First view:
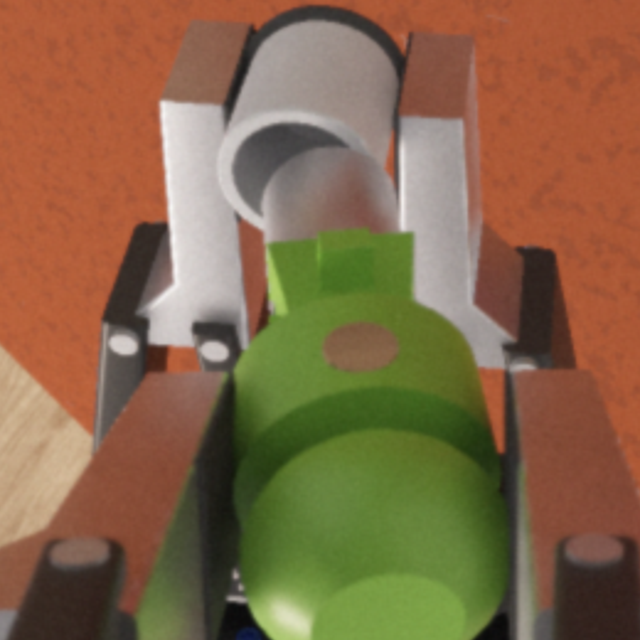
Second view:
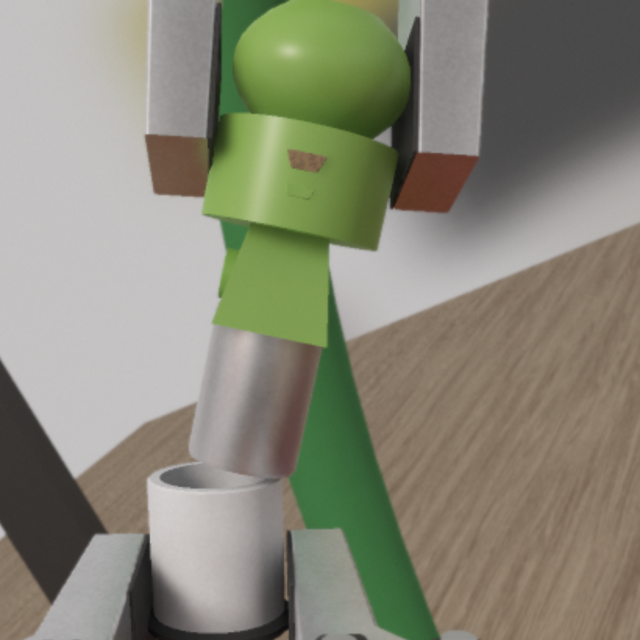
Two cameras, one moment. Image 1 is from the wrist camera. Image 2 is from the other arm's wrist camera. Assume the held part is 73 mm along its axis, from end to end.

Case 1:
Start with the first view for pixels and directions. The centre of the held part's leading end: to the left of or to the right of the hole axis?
Right
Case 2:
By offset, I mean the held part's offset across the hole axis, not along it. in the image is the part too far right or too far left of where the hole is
too far right
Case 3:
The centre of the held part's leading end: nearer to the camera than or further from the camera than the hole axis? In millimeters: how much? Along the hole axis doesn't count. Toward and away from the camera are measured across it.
Further, 0.5 mm
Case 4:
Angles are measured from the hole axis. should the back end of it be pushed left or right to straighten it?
left
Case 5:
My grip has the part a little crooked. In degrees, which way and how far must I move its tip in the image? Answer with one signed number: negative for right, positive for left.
-13°
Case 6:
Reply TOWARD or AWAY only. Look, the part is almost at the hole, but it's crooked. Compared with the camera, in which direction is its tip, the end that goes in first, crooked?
AWAY
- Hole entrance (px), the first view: x=298, y=177
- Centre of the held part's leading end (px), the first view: x=329, y=199
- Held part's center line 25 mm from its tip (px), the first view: x=345, y=315
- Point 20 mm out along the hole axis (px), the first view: x=271, y=269
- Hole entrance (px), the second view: x=214, y=474
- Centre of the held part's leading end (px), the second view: x=241, y=463
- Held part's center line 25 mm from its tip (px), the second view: x=271, y=315
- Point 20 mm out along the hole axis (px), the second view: x=210, y=357
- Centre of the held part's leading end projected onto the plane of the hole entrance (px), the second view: x=241, y=476
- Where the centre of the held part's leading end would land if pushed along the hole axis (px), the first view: x=331, y=189
